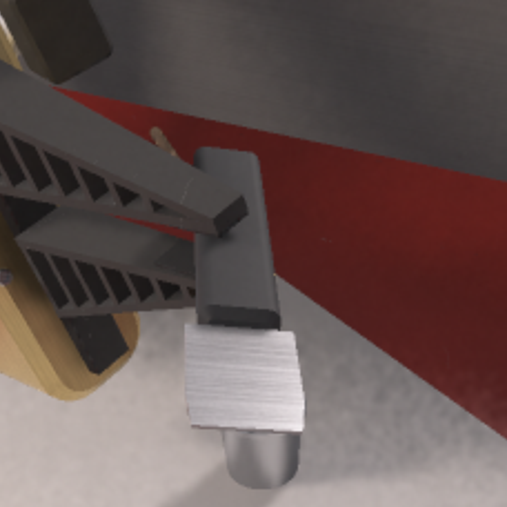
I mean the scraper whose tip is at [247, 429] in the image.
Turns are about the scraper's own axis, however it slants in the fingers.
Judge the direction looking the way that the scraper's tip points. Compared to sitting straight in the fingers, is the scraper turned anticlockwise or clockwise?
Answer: anticlockwise
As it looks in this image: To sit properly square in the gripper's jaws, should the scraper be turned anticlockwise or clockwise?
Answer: anticlockwise
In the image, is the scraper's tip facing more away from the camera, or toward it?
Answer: toward
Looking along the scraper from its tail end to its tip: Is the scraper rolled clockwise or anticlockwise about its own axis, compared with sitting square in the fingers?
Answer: anticlockwise
